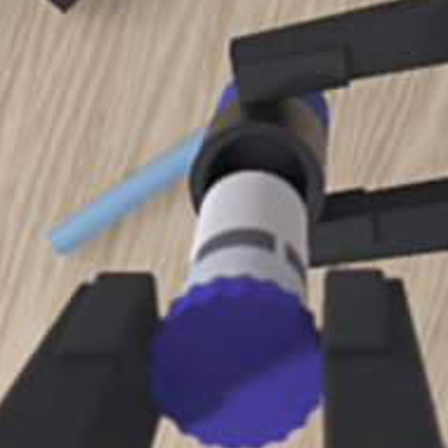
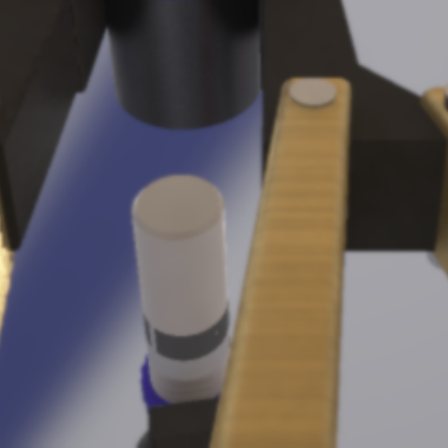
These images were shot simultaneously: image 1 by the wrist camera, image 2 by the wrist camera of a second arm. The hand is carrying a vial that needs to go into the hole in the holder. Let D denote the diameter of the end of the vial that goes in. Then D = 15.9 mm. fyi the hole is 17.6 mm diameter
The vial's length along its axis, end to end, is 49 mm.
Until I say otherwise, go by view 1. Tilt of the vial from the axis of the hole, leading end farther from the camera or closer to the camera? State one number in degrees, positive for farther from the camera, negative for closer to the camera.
1

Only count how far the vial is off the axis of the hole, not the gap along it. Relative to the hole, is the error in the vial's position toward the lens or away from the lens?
Toward the lens

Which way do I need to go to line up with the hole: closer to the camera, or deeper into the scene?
Deeper into the scene.

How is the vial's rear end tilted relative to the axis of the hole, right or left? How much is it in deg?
Right, 2°

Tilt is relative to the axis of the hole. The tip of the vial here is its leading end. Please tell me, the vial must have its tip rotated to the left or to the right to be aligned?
To the right.
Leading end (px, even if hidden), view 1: [253, 220]
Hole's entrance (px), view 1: [257, 188]
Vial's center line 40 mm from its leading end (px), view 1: [241, 338]
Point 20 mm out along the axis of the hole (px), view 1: [247, 230]
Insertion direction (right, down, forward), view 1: [0.00, -0.46, 0.89]
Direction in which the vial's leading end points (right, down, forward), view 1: [-0.04, -0.45, 0.89]
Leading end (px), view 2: [177, 202]
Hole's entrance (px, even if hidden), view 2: [189, 81]
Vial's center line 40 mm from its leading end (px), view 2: [189, 357]
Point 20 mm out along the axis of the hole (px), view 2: [195, 174]
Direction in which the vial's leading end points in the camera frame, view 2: [0.00, -0.87, -0.49]
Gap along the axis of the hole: 0.0246 m
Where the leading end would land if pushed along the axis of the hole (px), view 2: [168, 89]
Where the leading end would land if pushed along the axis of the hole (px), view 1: [264, 170]

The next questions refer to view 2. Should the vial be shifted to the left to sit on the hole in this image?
No

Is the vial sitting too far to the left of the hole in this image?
Yes

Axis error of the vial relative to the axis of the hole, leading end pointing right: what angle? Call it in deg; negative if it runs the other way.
0
